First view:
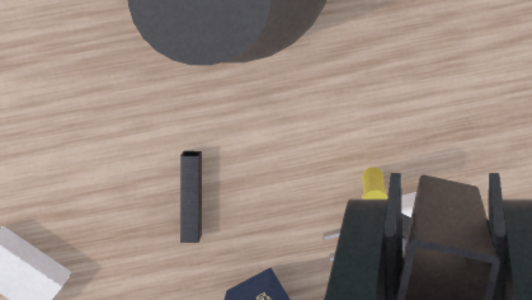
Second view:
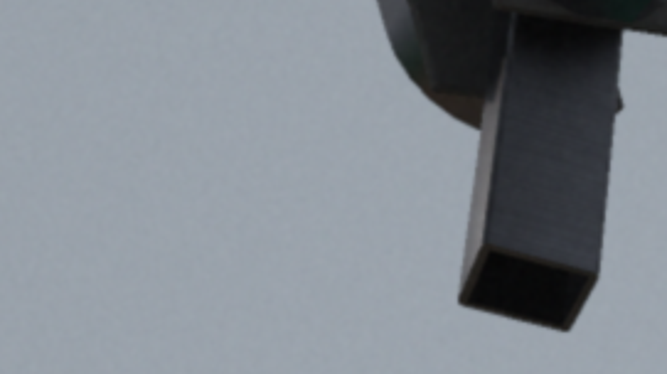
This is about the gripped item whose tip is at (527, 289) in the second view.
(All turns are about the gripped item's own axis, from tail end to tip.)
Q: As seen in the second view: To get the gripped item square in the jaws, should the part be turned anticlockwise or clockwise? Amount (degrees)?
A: 12 degrees clockwise
